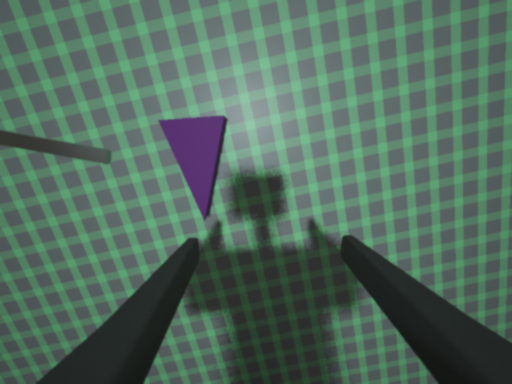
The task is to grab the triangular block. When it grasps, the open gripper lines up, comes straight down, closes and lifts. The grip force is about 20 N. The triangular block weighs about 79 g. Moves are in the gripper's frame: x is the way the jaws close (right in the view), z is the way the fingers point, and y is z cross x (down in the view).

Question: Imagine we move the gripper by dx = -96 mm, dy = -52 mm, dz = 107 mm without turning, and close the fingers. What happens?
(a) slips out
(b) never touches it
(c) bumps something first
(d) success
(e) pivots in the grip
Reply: c

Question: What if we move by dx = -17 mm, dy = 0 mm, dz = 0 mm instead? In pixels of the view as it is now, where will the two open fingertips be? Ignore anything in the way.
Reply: (170, 248) and (312, 246)

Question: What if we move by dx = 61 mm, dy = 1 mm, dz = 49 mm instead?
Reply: (289, 219) and (391, 217)
